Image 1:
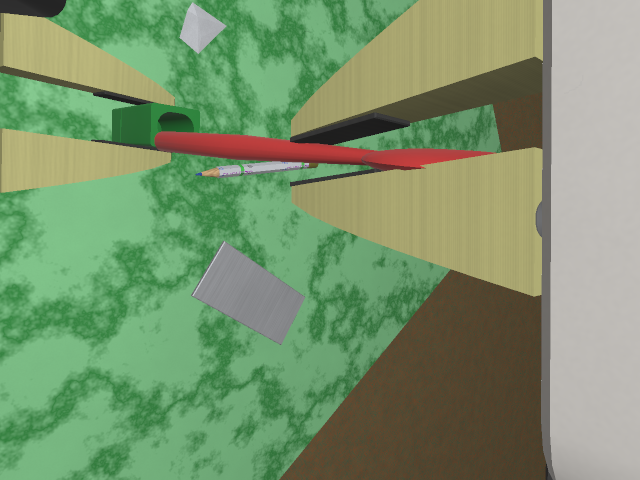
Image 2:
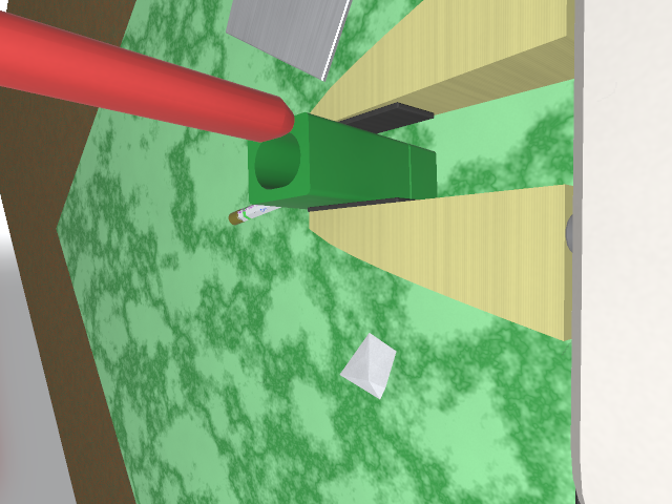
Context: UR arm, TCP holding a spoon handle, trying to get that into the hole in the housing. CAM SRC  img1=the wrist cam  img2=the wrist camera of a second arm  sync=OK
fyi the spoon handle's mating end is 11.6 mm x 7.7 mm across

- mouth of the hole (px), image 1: (176, 127)
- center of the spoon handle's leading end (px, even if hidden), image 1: (163, 141)
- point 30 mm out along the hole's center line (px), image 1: (210, 126)
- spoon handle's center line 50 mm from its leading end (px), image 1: (235, 146)
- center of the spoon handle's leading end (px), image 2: (284, 124)
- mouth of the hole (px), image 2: (276, 161)
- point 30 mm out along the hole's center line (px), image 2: (138, 135)
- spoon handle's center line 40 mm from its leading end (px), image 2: (59, 65)
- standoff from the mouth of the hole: 0.3 cm
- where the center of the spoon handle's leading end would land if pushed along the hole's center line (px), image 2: (294, 126)
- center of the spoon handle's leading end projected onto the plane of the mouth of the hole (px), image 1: (160, 141)
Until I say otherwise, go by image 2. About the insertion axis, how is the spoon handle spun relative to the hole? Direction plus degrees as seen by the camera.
CCW 6°
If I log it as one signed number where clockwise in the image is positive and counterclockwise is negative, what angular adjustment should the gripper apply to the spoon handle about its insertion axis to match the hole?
6°
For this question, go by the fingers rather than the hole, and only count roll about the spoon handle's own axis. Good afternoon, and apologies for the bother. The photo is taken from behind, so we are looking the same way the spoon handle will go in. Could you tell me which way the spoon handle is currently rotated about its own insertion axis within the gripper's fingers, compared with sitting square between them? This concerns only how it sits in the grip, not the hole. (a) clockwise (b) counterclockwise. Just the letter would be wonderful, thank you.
b
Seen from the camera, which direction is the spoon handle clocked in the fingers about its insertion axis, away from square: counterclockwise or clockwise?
counterclockwise
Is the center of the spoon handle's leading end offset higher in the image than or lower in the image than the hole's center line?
higher
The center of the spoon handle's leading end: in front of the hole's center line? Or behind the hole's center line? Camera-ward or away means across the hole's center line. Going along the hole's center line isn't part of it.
in front
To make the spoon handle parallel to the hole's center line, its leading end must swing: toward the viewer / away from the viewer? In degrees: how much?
away, 4°
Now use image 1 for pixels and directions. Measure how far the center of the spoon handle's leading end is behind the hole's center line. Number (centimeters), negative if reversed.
-0.7
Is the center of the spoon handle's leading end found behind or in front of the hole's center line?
in front
